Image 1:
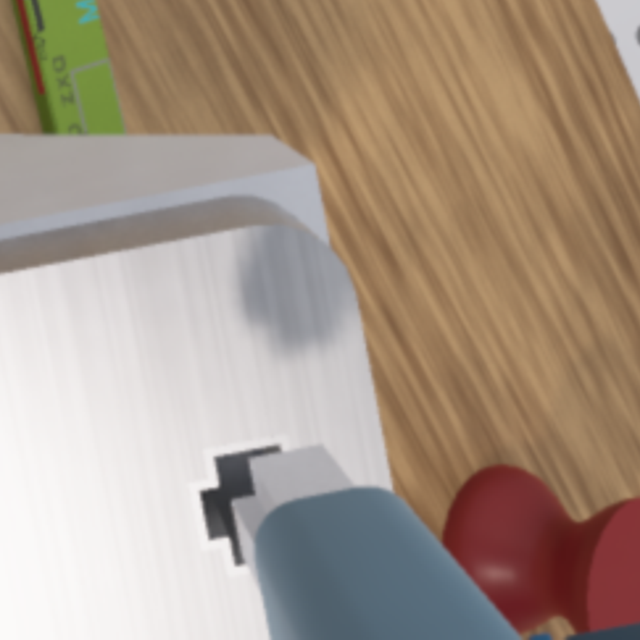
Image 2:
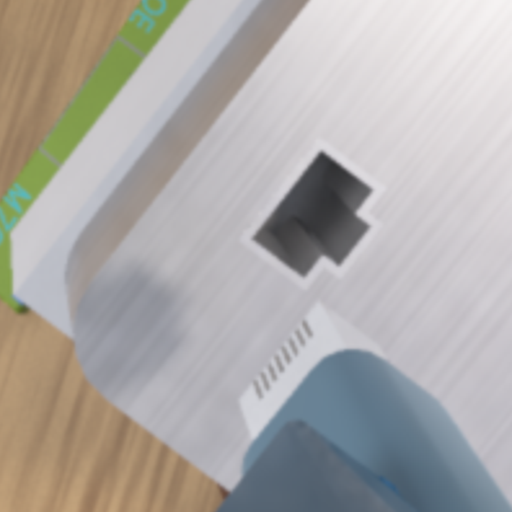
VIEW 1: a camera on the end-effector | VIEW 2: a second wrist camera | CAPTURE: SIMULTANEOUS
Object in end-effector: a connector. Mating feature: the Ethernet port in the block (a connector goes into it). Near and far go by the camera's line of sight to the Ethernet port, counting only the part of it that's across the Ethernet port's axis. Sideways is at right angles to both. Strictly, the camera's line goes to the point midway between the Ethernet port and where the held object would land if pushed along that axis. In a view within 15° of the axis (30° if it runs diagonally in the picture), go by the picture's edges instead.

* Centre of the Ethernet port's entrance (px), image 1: (257, 505)
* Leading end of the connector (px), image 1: (297, 514)
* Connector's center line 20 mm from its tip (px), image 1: (362, 617)
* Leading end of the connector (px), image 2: (307, 371)
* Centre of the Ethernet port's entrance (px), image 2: (312, 214)
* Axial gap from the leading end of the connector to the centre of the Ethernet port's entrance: 24 mm
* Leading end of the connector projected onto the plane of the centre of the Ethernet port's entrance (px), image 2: (254, 278)
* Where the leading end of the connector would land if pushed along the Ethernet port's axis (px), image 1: (246, 419)

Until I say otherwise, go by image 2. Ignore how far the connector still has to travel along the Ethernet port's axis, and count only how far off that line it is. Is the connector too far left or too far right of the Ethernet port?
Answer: left

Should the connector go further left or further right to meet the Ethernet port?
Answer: right

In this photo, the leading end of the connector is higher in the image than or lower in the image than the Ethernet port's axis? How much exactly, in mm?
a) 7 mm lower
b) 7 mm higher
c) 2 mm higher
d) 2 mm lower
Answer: a

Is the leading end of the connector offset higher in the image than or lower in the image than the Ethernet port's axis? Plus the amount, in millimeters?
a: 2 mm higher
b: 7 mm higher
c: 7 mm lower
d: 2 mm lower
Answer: c

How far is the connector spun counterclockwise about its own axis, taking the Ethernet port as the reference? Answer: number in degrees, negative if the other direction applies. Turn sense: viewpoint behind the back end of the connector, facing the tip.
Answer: 0

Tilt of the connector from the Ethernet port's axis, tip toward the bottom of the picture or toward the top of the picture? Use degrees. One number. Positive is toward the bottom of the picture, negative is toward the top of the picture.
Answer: 0

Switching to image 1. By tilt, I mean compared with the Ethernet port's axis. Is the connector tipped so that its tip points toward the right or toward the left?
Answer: Its tip points toward the left.

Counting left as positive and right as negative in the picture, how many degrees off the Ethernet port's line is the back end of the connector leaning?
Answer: -2°

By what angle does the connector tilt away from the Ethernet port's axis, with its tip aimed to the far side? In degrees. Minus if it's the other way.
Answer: 1
